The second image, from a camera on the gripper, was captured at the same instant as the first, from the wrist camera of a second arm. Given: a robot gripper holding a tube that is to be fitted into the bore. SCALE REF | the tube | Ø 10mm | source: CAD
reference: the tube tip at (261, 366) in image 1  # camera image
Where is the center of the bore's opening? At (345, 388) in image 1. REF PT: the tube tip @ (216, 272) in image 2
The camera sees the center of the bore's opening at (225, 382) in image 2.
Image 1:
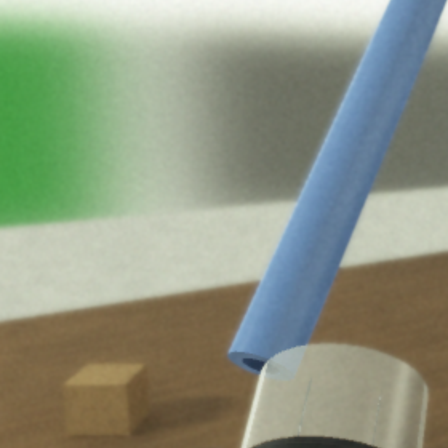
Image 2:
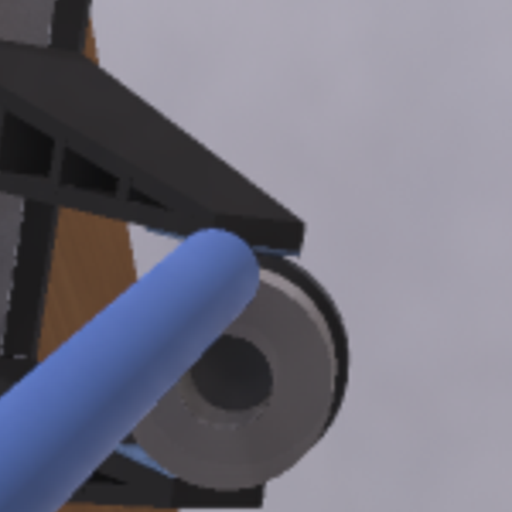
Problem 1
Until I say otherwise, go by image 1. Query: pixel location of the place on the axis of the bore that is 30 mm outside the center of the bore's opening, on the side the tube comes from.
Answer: (374, 232)

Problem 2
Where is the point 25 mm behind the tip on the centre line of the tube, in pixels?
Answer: (322, 222)

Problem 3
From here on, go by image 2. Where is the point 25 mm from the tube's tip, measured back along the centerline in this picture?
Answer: (144, 341)

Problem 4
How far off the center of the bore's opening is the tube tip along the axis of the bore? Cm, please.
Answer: 0.2 cm

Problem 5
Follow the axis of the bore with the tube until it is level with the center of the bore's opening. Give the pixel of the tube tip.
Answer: (217, 271)

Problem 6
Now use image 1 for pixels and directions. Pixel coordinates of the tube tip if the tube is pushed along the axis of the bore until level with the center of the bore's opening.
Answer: (257, 378)

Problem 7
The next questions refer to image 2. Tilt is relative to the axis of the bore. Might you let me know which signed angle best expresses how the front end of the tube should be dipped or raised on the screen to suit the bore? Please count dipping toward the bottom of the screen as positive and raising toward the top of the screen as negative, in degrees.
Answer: +11.3°

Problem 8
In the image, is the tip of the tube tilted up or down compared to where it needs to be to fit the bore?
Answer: up

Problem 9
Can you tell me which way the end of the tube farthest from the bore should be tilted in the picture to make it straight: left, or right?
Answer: Right

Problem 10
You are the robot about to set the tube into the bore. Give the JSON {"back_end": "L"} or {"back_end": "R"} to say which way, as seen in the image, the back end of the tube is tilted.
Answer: {"back_end": "L"}

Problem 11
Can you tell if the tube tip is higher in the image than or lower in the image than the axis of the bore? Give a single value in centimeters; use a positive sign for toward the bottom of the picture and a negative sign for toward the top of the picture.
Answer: -1.2

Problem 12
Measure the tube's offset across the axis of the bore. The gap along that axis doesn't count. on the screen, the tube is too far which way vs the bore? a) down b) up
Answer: b

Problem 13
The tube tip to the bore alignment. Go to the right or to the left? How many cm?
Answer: 0.1 cm right

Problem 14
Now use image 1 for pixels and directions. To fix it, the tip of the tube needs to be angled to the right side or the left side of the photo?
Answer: It needs to be angled to the right side.

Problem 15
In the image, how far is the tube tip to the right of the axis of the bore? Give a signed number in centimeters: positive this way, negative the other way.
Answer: -1.2

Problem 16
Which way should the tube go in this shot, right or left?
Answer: It should go right.
